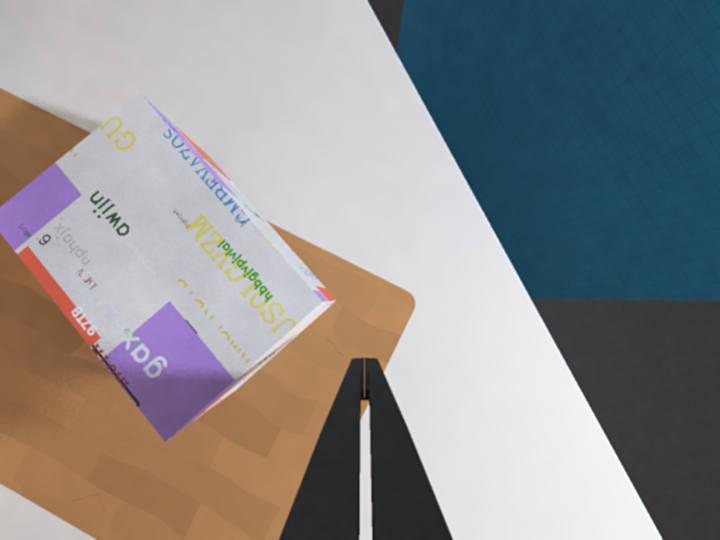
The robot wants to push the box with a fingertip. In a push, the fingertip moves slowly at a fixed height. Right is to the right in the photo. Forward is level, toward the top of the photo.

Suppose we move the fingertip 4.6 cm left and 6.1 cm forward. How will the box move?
It slides, and turns counterclockwise by about 20° (seen from above).
